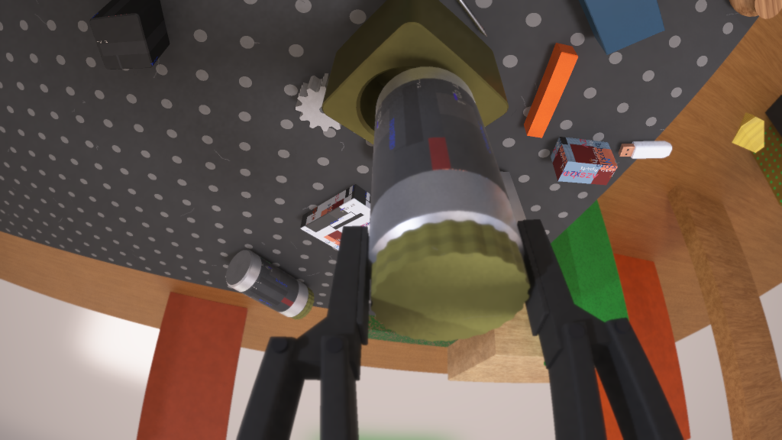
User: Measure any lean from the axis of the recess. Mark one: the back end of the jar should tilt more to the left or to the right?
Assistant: left
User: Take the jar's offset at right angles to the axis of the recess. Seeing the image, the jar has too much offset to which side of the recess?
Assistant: The right
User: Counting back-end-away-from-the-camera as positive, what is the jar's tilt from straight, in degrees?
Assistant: -10 degrees
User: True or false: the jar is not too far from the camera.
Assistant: True
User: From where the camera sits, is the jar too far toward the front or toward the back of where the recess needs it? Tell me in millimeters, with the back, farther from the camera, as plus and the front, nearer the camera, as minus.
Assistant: -10.6 mm
